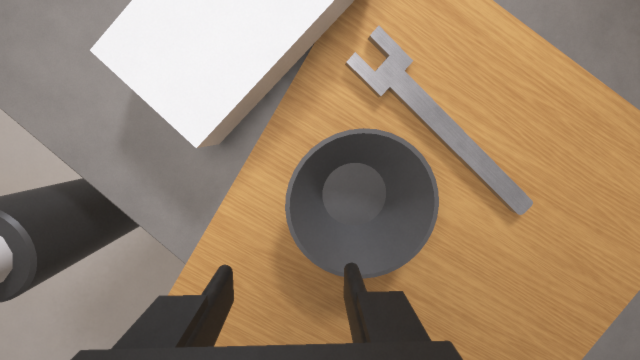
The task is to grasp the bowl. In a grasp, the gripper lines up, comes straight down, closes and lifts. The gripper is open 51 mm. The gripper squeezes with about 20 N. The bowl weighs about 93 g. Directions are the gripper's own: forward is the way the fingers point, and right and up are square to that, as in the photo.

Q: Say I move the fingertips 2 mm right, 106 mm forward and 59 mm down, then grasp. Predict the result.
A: The fingers miss it, and close on air.
